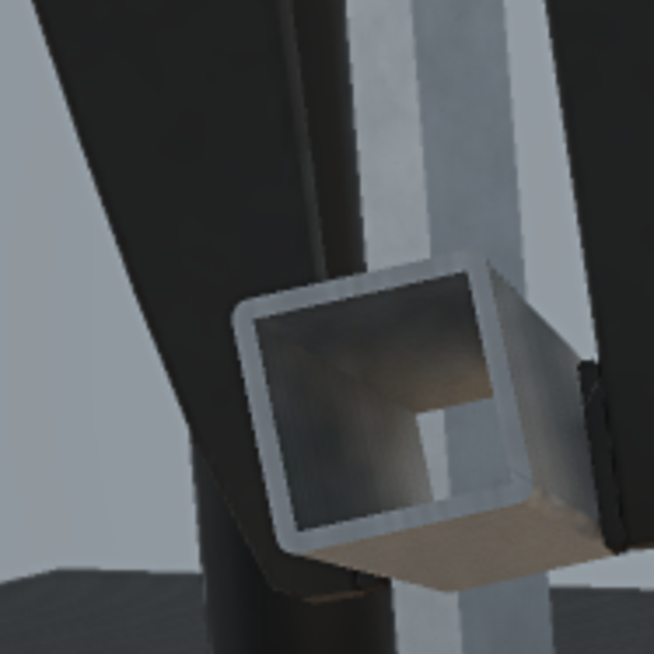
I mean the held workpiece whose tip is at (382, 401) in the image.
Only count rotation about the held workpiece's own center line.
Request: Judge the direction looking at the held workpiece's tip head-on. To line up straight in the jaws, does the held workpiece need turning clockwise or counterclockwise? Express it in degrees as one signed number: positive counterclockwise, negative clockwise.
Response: -4
